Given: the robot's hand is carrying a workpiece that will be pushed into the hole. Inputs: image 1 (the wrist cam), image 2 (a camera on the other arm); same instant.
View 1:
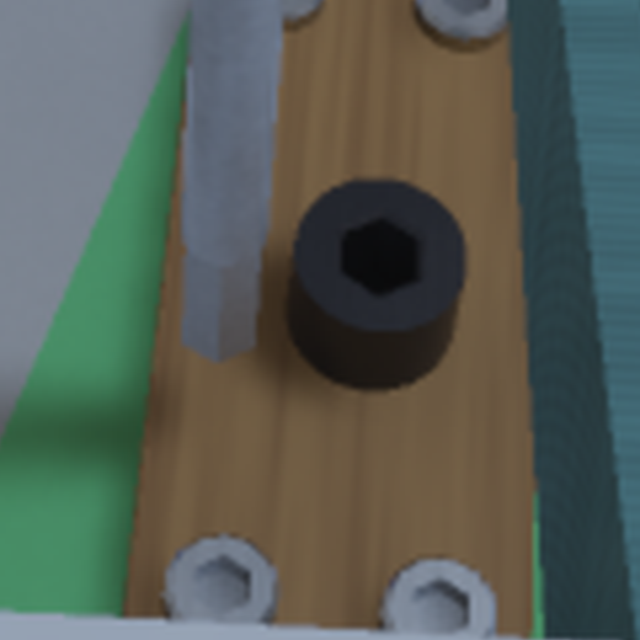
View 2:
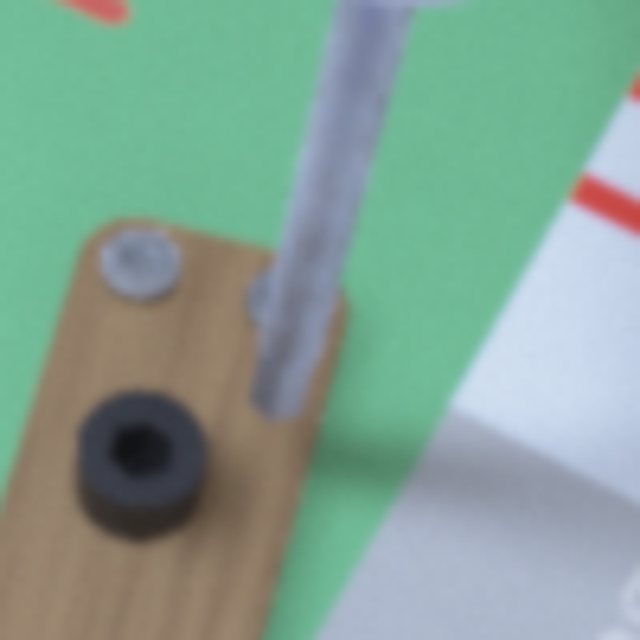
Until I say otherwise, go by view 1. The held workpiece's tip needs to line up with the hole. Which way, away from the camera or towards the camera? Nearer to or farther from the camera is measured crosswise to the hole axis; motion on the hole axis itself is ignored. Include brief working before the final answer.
View 1: bottom at (219, 329), hole at (380, 252)
View 2: bottom at (276, 396), hole at (142, 447)
Let g be the gap along the axis, d the offset away from view 1's camera, and s the offset to the right in view 1
s ≈ -8.9 mm
In view 1 it looks -6.0 mm out along the axis: 0.53 g + 0.85 d + 0.04 s = -6.0
In view 2 it looks 5.3 mm out along the axis: 0.45 g - 0.87 d + 0.19 s = 5.3
Solving: g = 1.2 mm, d = -7.4 mm
=> away
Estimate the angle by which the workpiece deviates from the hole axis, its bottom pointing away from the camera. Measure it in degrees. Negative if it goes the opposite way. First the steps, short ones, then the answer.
If it were straight, the workpiece would be seen about 31° from end-on
It's seen about 33° from end-on
Its rear end leans 33 - 31 = 2° away from the camera, so its bottom points towards the camera
=> -2
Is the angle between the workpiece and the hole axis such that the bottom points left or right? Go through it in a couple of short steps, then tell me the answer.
Bottom at (219, 329)
20 mm back along its center line: (230, 120)
If it were straight, that would be at (240, 135)
The difference has a component of 12.2 px left
At about 18.39 px/mm, that's 12.2 / 18.39 = 0.7 mm
Its rear end leans asin(0.7 / 20) = 2° that way, so its bottom points right
=> right
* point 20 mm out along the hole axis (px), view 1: (414, 58)
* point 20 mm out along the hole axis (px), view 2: (154, 327)
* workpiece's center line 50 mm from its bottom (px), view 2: (356, 82)
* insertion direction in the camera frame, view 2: [0.02, 0.33, 0.95]
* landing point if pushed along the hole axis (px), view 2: (275, 402)
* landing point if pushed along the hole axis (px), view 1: (217, 339)
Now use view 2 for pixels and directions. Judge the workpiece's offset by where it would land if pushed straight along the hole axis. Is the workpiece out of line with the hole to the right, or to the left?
right
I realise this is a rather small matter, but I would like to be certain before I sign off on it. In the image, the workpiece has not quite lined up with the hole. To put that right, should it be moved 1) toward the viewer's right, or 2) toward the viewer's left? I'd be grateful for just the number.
2
